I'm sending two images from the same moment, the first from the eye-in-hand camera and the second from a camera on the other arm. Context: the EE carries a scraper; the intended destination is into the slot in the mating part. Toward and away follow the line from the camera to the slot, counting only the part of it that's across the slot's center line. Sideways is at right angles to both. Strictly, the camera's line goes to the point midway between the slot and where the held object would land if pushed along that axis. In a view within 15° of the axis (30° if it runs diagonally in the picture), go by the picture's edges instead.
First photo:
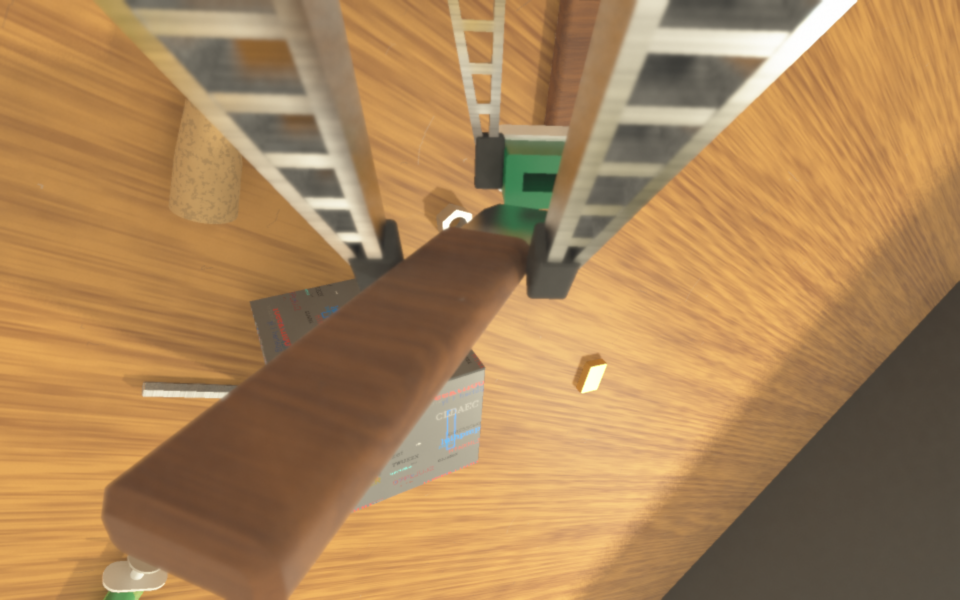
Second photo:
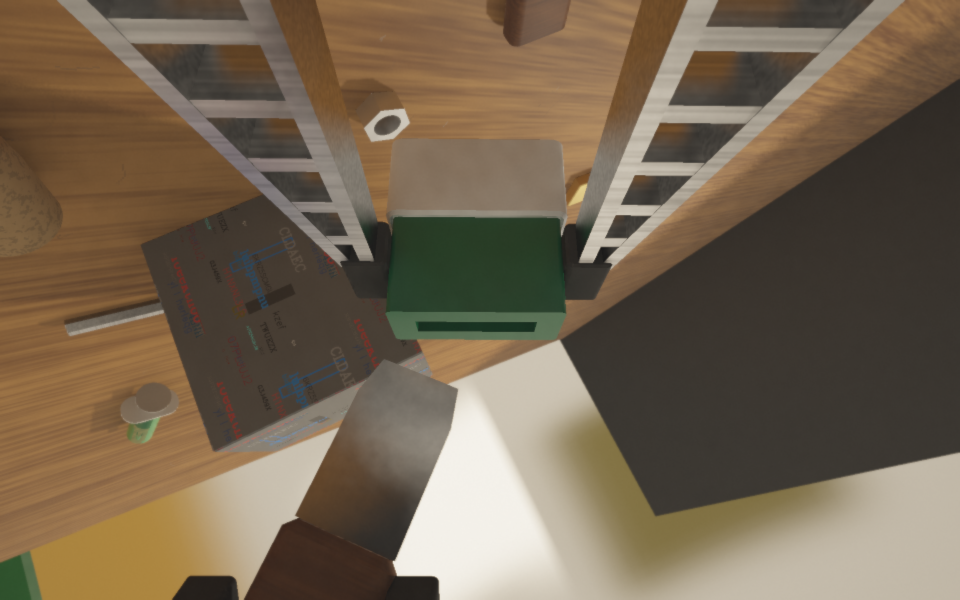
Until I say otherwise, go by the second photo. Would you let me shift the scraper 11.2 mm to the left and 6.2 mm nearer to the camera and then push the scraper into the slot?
No. That move goes the wrong way. Tilt the scraper's rear end 22 degrees to the right, pivoting on its leading end. Move the scraper 11.2 mm to the right and 6.2 mm nearer to the camera. Then guide it straight in.
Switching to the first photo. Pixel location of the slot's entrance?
(563, 183)
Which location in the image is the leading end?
(526, 209)
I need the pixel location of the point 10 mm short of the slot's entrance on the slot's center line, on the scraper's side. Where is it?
(568, 193)
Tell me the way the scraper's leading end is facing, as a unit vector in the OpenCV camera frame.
[0.35, -0.43, 0.83]
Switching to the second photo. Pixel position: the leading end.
(421, 374)
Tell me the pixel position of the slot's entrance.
(476, 326)
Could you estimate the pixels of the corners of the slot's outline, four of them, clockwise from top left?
(415, 321), (537, 322), (534, 332), (418, 331)
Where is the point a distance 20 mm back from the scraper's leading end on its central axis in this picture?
(378, 466)
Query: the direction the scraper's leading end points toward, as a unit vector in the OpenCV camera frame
[0.37, -0.85, 0.38]
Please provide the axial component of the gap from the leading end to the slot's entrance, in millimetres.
8.6
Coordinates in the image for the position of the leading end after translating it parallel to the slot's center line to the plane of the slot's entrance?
(422, 335)
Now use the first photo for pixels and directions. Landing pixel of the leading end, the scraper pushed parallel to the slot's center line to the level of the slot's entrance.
(524, 200)
